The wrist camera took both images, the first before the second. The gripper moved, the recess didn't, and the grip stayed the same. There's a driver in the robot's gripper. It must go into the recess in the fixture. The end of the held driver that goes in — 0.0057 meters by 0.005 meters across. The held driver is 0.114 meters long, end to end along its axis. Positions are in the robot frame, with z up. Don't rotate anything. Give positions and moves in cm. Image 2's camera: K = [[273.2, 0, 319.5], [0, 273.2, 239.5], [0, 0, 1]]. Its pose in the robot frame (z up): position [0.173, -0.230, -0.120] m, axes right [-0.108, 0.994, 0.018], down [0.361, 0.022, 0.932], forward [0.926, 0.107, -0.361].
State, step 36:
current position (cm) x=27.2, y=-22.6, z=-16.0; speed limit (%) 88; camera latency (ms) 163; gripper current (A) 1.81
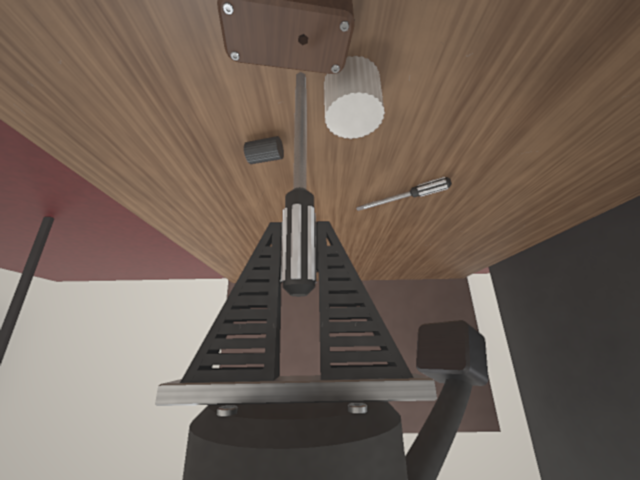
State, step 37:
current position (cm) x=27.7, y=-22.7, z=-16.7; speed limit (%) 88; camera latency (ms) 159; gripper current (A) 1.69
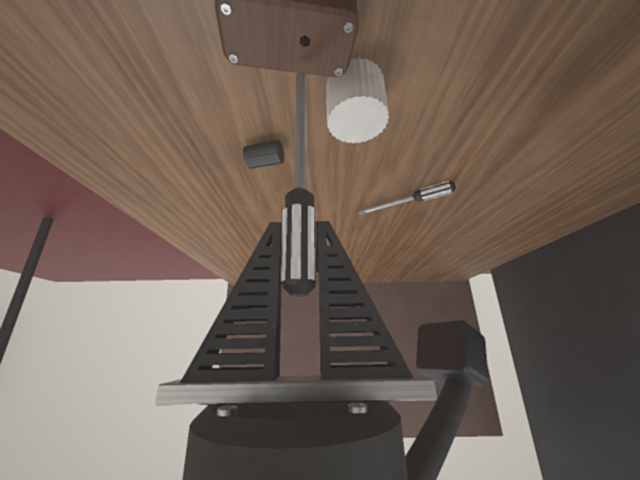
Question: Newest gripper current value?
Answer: 1.69 A
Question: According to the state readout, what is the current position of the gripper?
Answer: x=27.7, y=-22.7, z=-16.7
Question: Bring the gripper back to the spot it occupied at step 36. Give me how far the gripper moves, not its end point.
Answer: x=-0.5, y=0.1, z=0.7
